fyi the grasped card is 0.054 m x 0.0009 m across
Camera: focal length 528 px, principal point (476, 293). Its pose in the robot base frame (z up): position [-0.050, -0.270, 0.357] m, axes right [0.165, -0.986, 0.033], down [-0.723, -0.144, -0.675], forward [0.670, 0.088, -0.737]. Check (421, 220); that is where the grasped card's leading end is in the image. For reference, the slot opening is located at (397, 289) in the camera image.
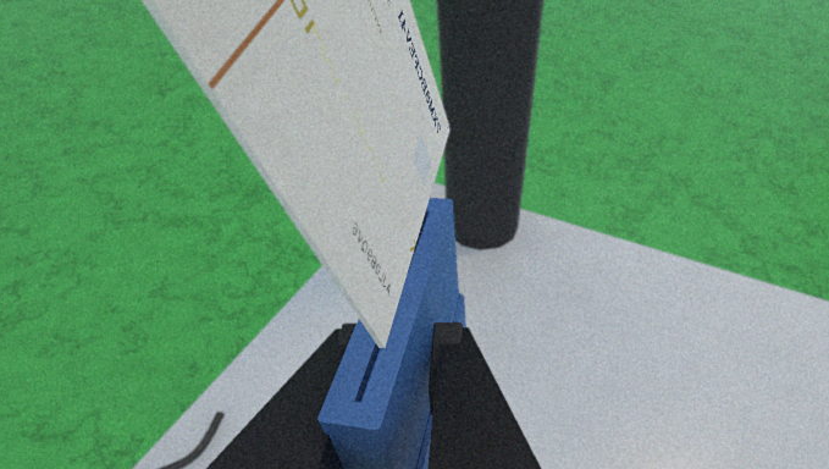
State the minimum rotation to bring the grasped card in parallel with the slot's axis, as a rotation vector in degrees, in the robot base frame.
[11, 5, 0]
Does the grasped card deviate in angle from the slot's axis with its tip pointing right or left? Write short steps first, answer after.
Tip at (421, 220)
30 mm back along its center line: (352, 61)
If it were straight, that would be at (398, 50)
The difference has a component of 47.2 px left
At about 7.39 px/mm, that's 47.2 / 7.39 = 6.4 mm
Its tail end leans asin(6.4 / 30) = 12° that way, so its tip points right
So: Right
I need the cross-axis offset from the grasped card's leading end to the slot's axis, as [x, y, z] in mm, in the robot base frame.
[1.9, 7.9, -0.4]
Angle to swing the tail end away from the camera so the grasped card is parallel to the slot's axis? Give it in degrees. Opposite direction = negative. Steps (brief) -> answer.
If it were straight, the grasped card would be seen about 51° from end-on
It's seen about 51° from end-on
Its tail end leans 51 - 51 = 0°
So: 0
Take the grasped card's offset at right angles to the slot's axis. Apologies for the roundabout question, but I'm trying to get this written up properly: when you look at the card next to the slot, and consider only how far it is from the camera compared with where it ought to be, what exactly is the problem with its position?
It's too close to the camera
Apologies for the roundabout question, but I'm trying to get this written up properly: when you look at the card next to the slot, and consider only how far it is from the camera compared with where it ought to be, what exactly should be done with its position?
Move it farther from the camera
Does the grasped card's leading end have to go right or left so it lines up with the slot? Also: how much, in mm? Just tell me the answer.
Left, 6.7 mm
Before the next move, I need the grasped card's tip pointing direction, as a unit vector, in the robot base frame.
[0.09, -0.25, -0.96]
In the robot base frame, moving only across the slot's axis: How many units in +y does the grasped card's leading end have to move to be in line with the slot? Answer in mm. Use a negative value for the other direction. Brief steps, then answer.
Move right ≈ -6.7 mm, along [0.36, -0.93, 0.06]
Move away from the camera ≈ 4.6 mm, along [0.93, 0.36, -0.01]
y: -6.7 × -0.93 + 4.6 × 0.36 = 7.9 mm
So: 7.9
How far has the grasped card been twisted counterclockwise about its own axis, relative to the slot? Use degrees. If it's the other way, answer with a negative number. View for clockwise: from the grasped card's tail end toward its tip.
0
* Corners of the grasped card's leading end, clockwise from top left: (445, 134), (449, 133), (387, 341), (382, 341)
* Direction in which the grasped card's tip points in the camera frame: [0.23, 0.62, 0.75]
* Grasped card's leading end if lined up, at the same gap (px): (381, 210)
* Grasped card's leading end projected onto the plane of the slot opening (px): (431, 300)
